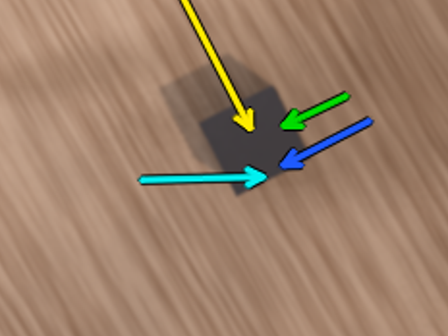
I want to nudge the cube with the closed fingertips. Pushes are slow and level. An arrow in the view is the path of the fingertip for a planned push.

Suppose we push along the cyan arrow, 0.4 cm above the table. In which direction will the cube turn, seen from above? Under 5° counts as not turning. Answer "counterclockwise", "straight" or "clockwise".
counterclockwise
